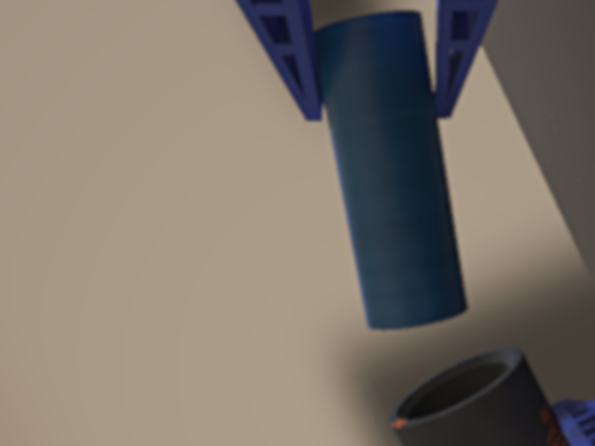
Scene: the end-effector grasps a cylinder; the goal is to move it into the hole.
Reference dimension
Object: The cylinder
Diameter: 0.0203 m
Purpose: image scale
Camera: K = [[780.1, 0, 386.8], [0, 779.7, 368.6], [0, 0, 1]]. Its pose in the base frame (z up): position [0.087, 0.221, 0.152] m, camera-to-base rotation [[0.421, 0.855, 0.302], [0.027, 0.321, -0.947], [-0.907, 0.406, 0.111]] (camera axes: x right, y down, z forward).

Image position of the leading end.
(417, 316)

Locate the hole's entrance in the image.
(453, 384)

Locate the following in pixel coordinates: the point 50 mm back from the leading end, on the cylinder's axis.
(370, 49)

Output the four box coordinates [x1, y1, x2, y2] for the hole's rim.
[403, 355, 505, 415]

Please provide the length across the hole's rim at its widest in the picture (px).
114 px

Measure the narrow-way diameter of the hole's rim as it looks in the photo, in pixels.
32 px

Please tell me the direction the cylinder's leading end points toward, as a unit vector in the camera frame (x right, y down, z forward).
[0.18, 0.95, 0.25]

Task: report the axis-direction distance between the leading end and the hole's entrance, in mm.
15.6 mm

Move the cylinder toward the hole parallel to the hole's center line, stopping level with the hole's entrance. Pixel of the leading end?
(453, 383)

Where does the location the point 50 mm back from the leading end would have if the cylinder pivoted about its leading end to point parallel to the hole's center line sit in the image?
(289, 80)

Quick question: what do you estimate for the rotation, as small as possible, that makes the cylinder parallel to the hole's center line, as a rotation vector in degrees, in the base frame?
[-1, 18, 0]

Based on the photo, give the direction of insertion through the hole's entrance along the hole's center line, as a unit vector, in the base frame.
[0.99, 0.08, -0.06]

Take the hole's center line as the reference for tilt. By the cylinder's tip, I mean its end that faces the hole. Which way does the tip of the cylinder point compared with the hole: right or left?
Left

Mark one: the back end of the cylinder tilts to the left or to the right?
right

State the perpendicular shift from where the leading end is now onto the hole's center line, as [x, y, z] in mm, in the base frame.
[-0.1, 0.8, 0.0]

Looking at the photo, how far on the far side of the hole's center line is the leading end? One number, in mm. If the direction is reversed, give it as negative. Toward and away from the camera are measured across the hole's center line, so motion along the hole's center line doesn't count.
+0.8

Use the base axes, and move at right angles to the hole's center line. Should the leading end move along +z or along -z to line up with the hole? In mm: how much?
0.0 mm
